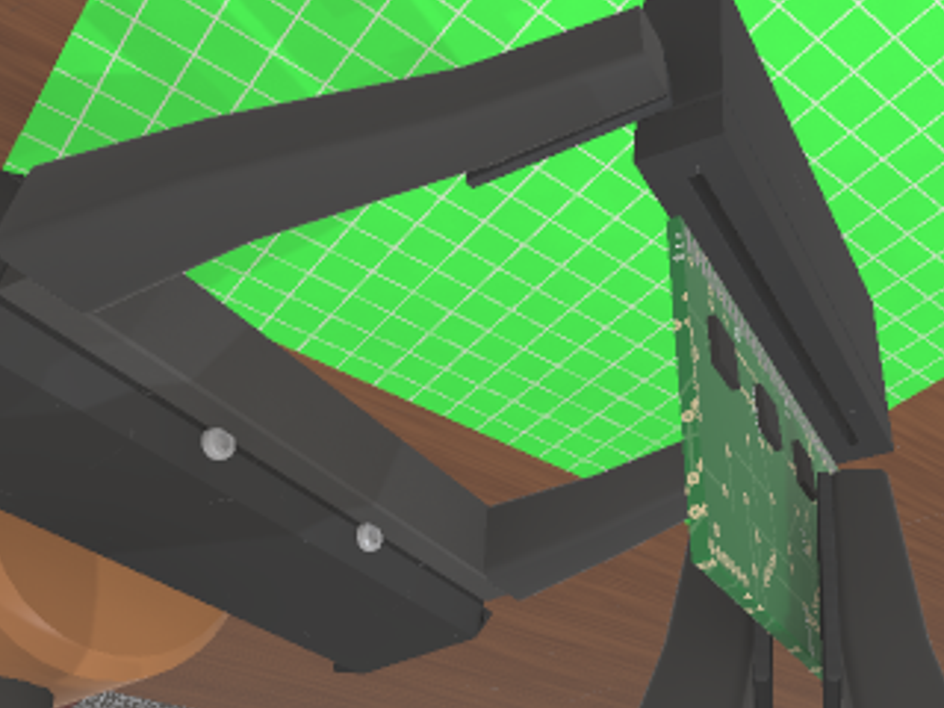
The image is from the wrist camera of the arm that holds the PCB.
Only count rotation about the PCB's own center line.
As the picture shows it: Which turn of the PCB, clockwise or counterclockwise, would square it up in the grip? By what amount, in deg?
clockwise, 17.5°

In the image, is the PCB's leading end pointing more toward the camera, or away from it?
away

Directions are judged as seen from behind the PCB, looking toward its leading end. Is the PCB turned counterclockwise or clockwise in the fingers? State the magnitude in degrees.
counterclockwise, 17.5°
